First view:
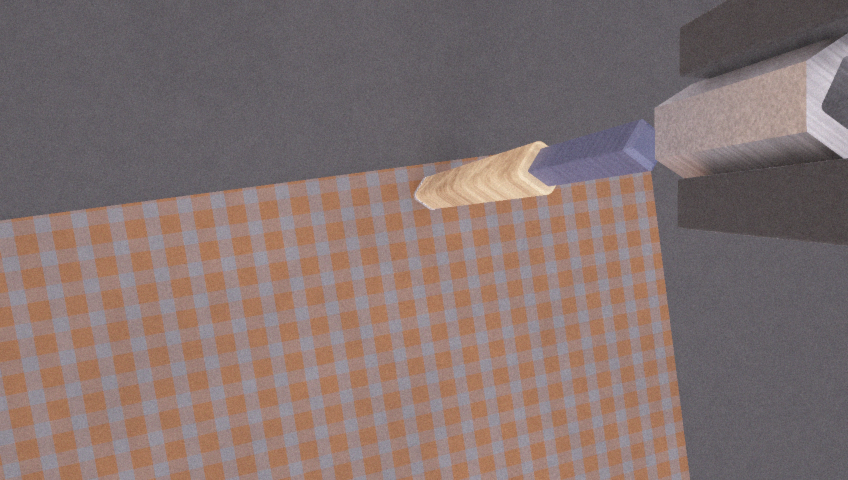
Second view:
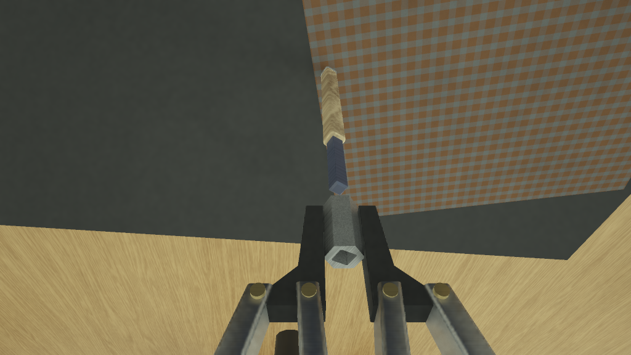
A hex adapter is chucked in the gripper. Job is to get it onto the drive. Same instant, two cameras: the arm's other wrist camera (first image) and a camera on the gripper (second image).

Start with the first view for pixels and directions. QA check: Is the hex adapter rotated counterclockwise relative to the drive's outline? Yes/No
Yes
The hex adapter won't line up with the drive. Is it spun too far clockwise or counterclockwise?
It's spun 4° too far counterclockwise.
